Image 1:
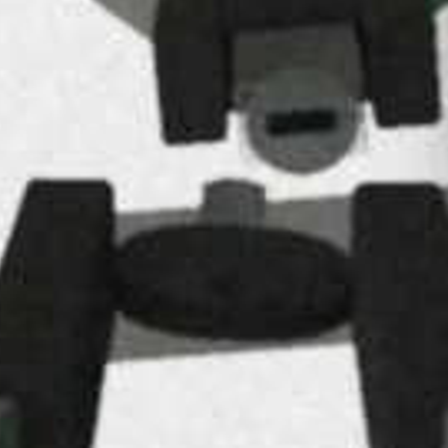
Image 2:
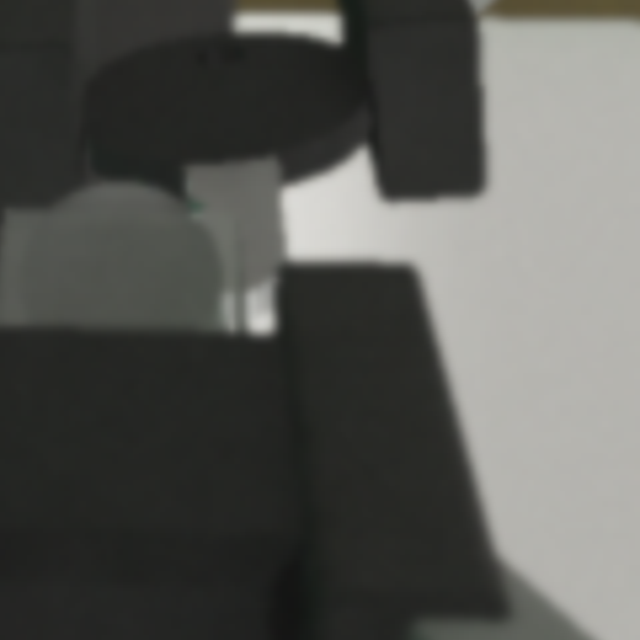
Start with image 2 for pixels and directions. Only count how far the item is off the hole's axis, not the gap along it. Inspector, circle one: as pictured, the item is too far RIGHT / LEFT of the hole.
Right

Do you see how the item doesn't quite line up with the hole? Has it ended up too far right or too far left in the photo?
It's ended up too far right.

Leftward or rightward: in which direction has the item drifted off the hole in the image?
Rightward

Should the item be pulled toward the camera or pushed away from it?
pulled

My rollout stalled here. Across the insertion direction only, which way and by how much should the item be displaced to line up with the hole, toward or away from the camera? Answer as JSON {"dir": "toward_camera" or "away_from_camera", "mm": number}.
{"dir": "toward_camera", "mm": 5}

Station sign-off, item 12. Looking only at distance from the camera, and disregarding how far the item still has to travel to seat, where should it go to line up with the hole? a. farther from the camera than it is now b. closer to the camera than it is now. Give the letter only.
b

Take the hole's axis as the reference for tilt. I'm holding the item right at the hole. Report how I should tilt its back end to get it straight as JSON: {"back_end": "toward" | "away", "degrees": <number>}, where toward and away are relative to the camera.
{"back_end": "away", "degrees": 6.9}
